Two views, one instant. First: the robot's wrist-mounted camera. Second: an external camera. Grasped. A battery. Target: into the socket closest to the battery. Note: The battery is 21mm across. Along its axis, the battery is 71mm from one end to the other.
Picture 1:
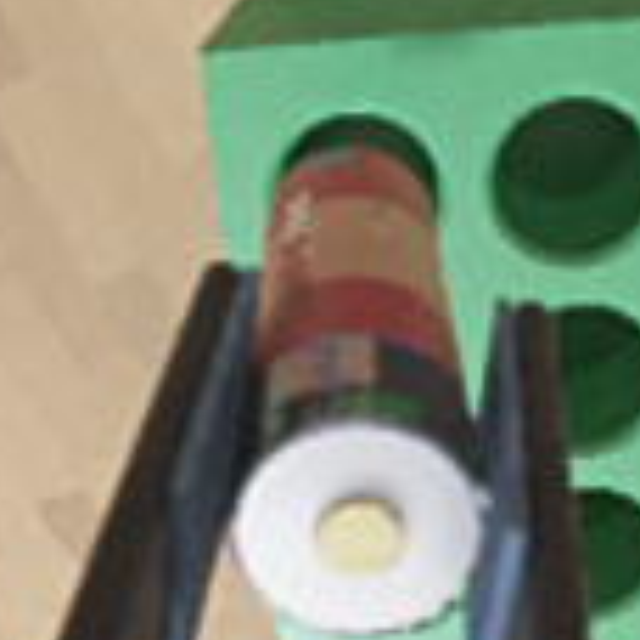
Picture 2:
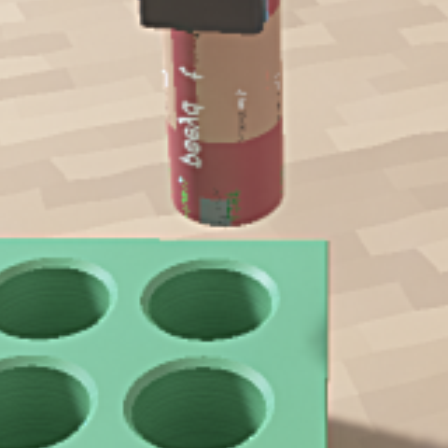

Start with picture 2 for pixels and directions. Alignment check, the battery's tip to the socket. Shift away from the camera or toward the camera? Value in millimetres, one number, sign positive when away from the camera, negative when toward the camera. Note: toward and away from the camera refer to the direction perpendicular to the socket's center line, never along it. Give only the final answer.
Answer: +1.1

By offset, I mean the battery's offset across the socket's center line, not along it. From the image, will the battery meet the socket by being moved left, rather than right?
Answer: Yes
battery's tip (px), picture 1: (349, 228)
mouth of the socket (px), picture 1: (357, 196)
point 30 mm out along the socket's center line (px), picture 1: (342, 274)
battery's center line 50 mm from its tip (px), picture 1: (355, 416)
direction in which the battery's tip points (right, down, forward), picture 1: [-0.02, -0.30, 0.95]
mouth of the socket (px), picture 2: (210, 298)
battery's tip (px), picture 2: (227, 193)
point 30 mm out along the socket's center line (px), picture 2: (206, 165)
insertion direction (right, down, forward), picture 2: [-0.01, 0.89, 0.45]
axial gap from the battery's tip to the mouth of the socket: 24.3 mm
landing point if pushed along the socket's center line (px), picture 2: (230, 301)
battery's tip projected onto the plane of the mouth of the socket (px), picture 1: (361, 169)
